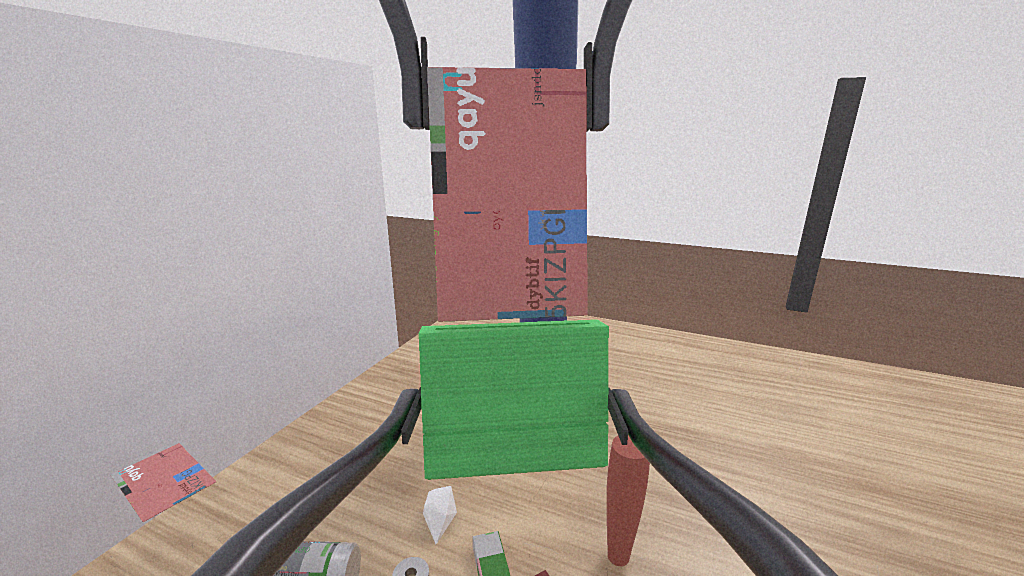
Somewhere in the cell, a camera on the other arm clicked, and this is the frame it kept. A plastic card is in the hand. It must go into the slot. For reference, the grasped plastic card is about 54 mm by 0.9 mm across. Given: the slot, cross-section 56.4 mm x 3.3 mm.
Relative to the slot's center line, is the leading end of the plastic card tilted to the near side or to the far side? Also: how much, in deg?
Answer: 0°

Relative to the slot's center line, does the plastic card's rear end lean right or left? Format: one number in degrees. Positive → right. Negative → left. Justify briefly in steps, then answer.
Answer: Leading end at (513, 318)
50 mm back along its center line: (510, 176)
If it were straight, that would be at (511, 176)
The difference has a component of 0.8 px left
At about 2.88 px/mm, that's 0.8 / 2.88 = 0.3 mm
Its rear end leans asin(0.3 / 50) = 0° that way
Answer: 0

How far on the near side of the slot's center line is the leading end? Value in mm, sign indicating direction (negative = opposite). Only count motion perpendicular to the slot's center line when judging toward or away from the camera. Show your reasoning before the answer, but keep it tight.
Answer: Leading end at (513, 318), slot at (513, 326)
Gap along the axis ≈ 2.9 mm
Pushed straight in, it lands at (514, 326)
Its miss has a component of 0.5 px to the near side
Scale that way ≈ 0.54 px/mm
Offset = 0.5 / 0.54 = 0.9 mm
Answer: +0.9
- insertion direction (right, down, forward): [0.02, 0.99, 0.11]
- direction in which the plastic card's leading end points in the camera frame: [0.02, 0.99, 0.11]
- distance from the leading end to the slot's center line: 1.0 mm
